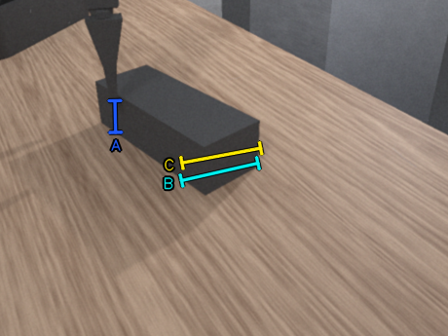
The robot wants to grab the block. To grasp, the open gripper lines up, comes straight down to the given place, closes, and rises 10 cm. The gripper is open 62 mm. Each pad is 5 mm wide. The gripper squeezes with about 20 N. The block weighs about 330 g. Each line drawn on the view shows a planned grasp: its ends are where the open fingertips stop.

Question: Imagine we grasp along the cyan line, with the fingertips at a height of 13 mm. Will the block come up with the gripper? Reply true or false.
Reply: false
